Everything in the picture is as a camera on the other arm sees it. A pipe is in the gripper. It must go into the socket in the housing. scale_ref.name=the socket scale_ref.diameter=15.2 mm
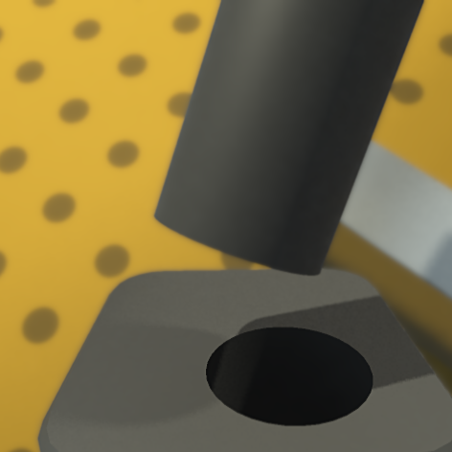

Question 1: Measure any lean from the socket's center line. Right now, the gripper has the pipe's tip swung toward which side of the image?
Left
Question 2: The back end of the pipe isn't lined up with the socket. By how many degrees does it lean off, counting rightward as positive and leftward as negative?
+18.4°
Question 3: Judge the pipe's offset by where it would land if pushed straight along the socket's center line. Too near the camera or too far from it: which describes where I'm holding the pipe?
Too far from it.
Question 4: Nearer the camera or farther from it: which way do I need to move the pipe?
Nearer the camera.
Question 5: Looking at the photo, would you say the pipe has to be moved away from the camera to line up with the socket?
No
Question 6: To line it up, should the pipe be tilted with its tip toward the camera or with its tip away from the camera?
Tilt it 12.0° with its tip away from the camera.
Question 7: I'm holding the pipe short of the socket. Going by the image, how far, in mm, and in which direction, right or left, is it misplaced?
4.7 mm, left
